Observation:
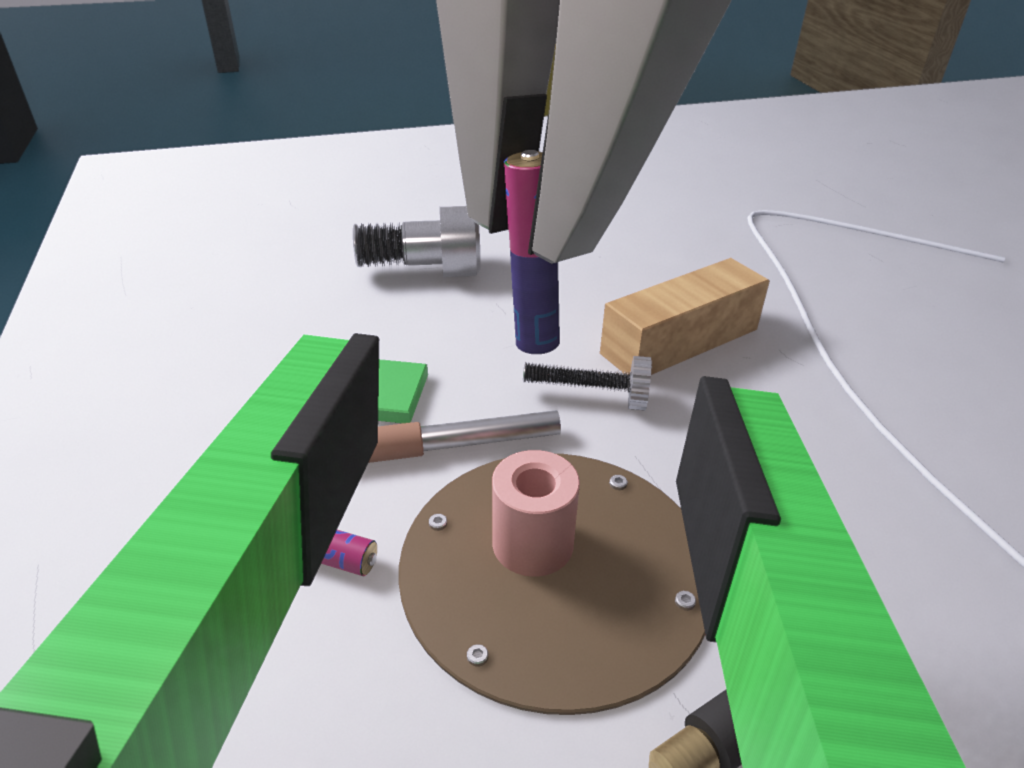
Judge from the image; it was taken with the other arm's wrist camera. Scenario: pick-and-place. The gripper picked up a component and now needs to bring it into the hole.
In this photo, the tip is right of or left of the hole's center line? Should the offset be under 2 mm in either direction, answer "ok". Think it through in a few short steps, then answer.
Tip at (537, 343), hole at (536, 479)
Gap along the axis ≈ 44.7 mm
Pushed straight in, it lands at (532, 476)
Its miss has a component of 3.9 px left
Scale that way ≈ 3.66 px/mm
Offset = 3.9 / 3.66 = 1.1 mm
Answer: ok

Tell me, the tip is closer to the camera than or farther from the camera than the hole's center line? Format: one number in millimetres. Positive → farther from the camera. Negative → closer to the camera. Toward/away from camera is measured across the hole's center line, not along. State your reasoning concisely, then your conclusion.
Tip at (537, 343), hole at (536, 479)
Gap along the axis ≈ 44.7 mm
Pushed straight in, it lands at (532, 476)
Its miss has a component of 2.8 px farther from the camera
Scale that way ≈ 2.64 px/mm
Offset = 2.8 / 2.64 = 1.1 mm
Answer: +1.1

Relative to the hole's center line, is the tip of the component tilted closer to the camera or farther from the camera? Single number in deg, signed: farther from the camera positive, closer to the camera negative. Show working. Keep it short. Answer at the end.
If it were straight, the component would be seen about 54° from end-on
It's seen about 58° from end-on
Its rear end leans 58 - 54 = 4° farther from the camera, so its tip points closer to the camera
Answer: -4

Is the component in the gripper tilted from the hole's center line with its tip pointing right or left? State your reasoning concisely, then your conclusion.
Tip at (537, 343)
30 mm back along its center line: (532, 223)
If it were straight, that would be at (542, 228)
The difference has a component of 10.1 px left
At about 4.72 px/mm, that's 10.1 / 4.72 = 2.1 mm
Its rear end leans asin(2.1 / 30) = 4° that way, so its tip points right
Answer: right
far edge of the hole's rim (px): (536, 465)
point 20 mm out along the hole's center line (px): (538, 425)
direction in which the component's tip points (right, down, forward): [0.06, 0.82, 0.58]
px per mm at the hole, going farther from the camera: 2.7
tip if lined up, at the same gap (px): (542, 346)
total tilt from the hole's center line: 6°
